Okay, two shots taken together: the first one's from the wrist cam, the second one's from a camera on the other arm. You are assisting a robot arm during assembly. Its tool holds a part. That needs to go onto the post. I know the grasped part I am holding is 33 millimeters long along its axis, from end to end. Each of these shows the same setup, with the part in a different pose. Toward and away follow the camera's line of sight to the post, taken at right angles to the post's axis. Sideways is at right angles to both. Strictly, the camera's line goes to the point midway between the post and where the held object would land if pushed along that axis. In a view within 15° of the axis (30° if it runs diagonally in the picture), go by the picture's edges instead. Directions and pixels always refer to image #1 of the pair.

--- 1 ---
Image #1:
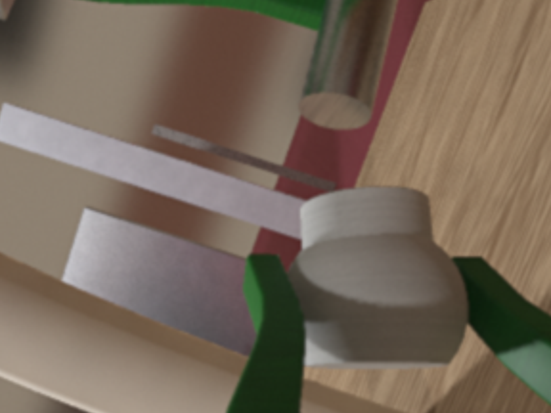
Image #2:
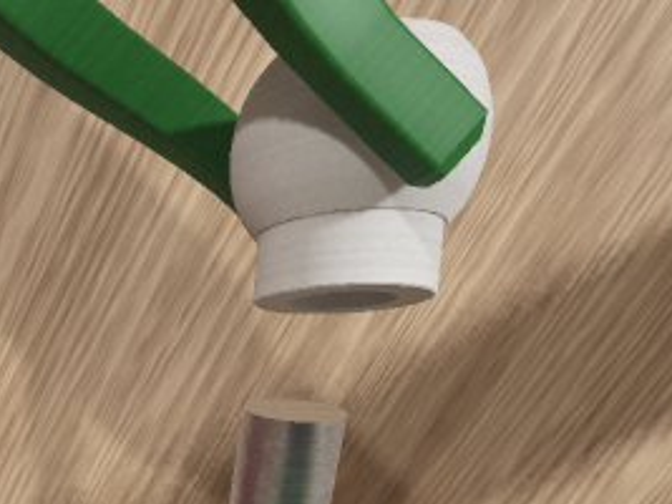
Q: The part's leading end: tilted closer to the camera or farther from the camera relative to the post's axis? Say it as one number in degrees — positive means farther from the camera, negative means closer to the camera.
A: -5
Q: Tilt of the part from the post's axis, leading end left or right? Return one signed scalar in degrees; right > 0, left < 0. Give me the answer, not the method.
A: -16
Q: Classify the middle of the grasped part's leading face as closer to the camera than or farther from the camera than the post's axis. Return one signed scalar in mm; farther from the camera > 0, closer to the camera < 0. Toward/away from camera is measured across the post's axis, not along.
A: 12
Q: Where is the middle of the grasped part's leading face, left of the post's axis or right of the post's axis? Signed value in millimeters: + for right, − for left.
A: 10
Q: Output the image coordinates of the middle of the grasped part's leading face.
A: [362, 204]
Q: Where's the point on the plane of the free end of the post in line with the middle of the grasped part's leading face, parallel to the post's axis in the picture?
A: [375, 146]

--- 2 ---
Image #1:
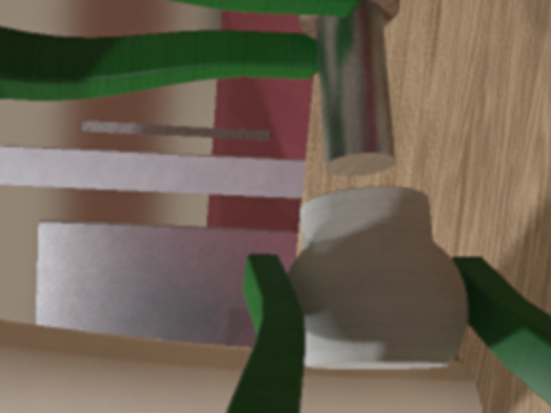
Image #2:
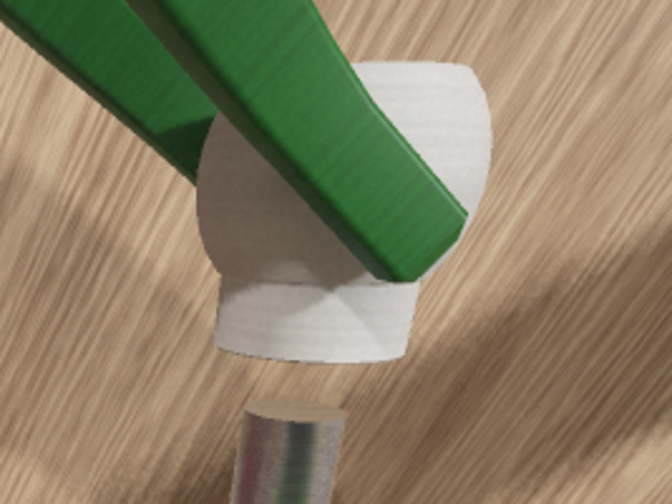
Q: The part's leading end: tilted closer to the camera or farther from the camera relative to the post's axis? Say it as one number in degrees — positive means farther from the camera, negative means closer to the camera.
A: 0
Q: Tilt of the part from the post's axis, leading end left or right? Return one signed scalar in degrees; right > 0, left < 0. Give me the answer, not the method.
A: 0
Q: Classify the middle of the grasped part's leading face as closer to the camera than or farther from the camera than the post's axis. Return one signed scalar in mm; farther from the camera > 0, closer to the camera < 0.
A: 0
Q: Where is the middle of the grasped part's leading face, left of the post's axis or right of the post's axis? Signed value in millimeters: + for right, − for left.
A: 0
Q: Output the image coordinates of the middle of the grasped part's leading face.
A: [362, 204]
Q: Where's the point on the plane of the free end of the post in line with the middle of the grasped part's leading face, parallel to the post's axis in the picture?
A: [359, 165]
